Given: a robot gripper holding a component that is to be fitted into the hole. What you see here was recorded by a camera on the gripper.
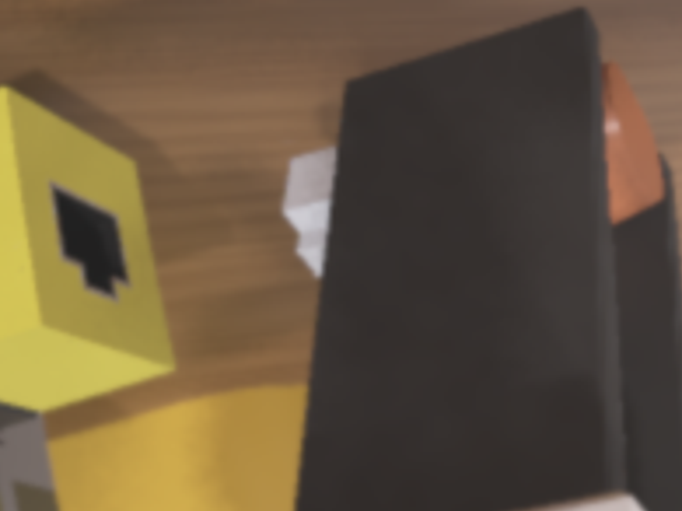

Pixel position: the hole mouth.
(90, 236)

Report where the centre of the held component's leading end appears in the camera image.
(315, 222)

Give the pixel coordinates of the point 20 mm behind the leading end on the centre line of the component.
(506, 169)

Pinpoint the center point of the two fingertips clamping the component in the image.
(513, 125)

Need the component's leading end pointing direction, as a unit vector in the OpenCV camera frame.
[-0.91, 0.32, 0.28]

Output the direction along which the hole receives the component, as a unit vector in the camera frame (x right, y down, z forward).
[-0.92, 0.38, 0.13]

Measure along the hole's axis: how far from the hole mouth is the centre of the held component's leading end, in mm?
21.4 mm

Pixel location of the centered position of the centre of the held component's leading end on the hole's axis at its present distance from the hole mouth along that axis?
(281, 165)

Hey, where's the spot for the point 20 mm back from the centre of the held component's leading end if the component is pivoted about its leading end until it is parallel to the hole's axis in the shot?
(507, 150)

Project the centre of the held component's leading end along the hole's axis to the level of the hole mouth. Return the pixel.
(126, 289)

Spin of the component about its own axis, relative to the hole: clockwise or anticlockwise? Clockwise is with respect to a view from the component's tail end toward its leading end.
Clockwise

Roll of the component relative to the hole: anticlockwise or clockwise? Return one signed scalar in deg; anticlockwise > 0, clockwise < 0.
-26

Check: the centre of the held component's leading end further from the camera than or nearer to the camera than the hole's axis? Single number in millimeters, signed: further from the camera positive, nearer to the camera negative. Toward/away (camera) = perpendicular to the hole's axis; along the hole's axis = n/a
+3.5

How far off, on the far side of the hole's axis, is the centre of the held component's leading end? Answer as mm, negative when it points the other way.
+3.5

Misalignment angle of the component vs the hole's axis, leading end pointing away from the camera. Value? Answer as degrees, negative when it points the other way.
+8

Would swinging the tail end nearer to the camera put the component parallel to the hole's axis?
No

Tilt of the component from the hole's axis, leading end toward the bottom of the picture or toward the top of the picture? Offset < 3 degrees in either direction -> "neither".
Up
